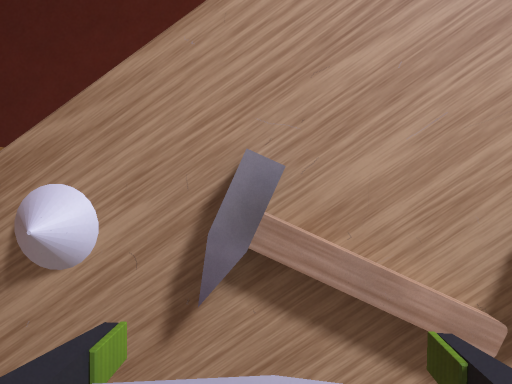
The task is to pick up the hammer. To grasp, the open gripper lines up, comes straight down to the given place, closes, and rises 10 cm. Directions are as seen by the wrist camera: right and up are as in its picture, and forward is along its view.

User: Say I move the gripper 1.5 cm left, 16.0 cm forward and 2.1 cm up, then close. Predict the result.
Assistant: A finger hits the hammer on the way in.

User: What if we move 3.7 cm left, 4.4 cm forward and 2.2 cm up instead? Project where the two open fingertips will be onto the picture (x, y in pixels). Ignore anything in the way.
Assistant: (71, 246) and (285, 251)

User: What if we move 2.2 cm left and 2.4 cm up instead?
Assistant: (53, 259) and (349, 266)
